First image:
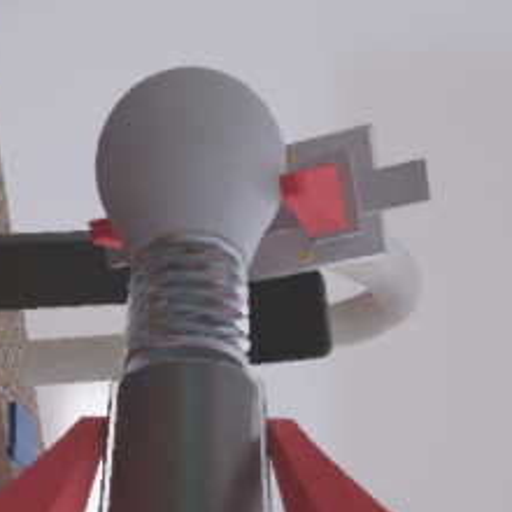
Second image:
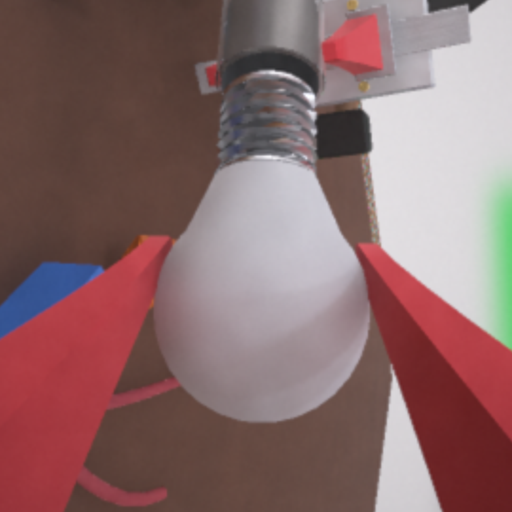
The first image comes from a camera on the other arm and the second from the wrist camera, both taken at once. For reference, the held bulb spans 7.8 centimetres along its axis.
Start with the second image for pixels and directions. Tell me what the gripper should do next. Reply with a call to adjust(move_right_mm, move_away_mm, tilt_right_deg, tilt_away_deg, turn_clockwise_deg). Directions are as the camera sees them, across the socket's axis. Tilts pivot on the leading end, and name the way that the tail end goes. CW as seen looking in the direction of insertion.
adjust(0.3, 0.0, 0, 0, 0)
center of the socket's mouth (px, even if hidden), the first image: (187, 393)
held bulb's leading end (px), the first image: (186, 373)
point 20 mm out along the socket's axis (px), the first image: (189, 306)
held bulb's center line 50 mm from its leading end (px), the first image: (190, 187)
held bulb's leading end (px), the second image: (268, 99)
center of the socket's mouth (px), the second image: (270, 86)
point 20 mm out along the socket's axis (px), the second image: (267, 149)
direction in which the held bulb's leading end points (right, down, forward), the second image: [0.04, -0.90, 0.43]
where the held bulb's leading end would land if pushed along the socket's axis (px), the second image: (268, 86)
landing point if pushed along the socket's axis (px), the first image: (186, 393)
